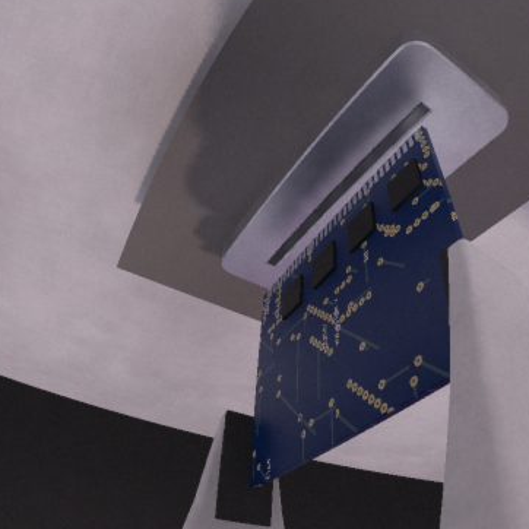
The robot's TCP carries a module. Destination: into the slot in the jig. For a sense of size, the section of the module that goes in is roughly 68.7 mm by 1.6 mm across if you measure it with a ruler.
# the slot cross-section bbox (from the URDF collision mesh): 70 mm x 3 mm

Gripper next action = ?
Tilt the module's back end 2° to the left and 4° further from the camera, pivoting on its leading end. Shift the module 0.8 mm nearer to the camera. Then slide it straight in.
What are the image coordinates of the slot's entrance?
(335, 197)
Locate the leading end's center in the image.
(332, 222)
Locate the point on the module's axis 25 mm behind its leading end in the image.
(333, 297)
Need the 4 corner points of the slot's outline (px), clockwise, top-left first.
(420, 104), (430, 111), (274, 267), (266, 264)
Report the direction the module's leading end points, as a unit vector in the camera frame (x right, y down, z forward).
[-0.04, -0.82, 0.57]
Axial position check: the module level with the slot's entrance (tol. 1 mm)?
No
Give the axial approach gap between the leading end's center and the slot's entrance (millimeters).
9.0
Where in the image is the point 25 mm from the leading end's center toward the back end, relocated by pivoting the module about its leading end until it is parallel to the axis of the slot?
(329, 302)
